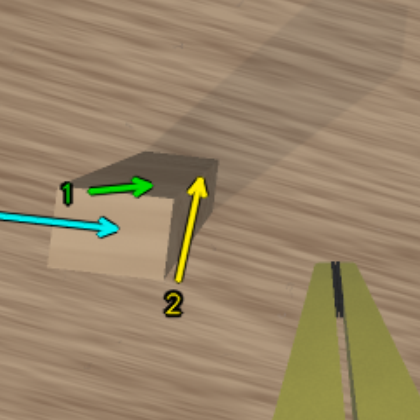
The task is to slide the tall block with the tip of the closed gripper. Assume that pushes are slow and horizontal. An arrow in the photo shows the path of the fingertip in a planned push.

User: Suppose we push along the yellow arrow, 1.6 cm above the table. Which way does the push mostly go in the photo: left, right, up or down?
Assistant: up

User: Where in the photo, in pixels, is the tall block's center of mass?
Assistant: (152, 201)

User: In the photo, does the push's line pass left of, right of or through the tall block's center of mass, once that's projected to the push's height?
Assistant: Right of it

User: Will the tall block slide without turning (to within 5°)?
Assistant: No.
